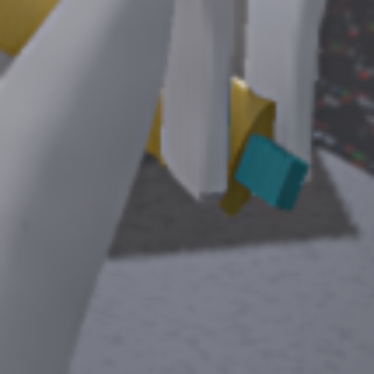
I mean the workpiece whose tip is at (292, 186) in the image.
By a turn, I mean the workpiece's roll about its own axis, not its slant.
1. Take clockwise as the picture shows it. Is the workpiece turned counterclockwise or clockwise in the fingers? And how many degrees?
Clockwise, 21.9°
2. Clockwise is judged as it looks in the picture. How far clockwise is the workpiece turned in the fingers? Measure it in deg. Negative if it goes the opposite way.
21.9
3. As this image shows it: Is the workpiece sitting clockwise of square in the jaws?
Yes
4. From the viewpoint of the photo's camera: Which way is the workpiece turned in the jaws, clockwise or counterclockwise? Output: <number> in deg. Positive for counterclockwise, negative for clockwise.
-21.9
